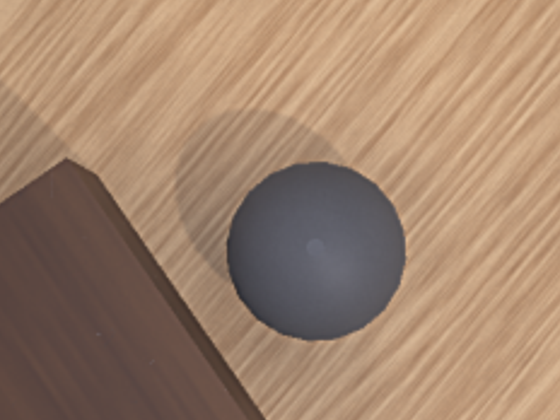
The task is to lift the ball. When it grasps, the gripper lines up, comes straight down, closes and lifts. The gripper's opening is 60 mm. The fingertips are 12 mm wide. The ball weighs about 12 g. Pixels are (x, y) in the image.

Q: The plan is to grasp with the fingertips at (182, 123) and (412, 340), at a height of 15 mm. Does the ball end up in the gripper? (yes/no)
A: yes
